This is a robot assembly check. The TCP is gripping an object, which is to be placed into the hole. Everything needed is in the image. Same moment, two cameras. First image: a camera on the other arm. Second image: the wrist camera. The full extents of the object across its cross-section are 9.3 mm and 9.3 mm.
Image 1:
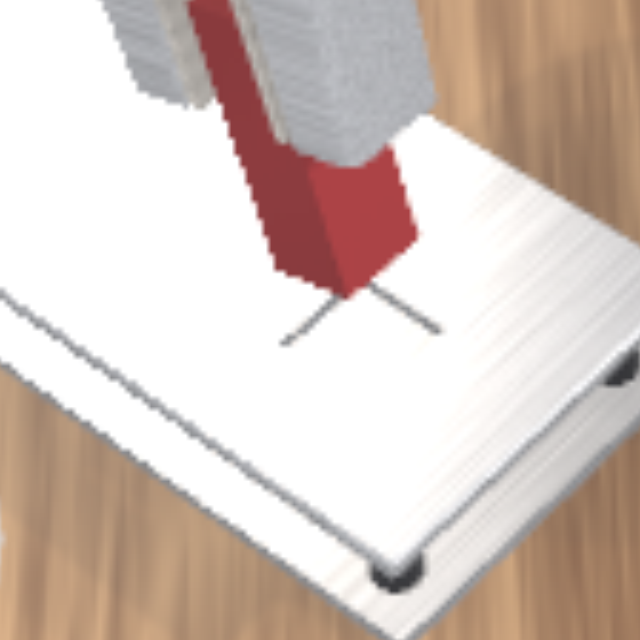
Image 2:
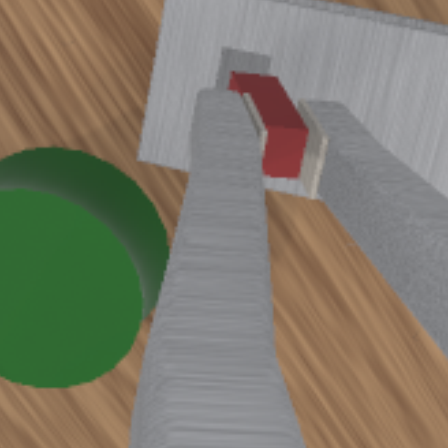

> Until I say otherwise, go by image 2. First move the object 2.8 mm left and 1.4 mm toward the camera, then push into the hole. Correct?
Not yet. Tilt the object's back end 15° left, pivoting on its tip. Then make that move, and push it straight in.
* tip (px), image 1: [347, 254]
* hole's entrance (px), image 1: [362, 336]
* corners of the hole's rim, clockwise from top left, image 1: [278, 343], [359, 272], [445, 329], [365, 401]
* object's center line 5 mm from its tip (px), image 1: [333, 209]
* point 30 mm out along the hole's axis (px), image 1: [333, 100]
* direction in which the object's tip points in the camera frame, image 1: [0.22, 0.80, 0.56]
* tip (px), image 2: [250, 95]
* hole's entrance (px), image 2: [242, 75]
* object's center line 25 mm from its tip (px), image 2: [273, 144]
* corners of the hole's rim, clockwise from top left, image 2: [222, 46], [272, 56], [262, 104], [213, 94]
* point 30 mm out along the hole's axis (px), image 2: [226, 117]
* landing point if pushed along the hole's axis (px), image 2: [253, 86]
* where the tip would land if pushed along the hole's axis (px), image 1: [354, 309]
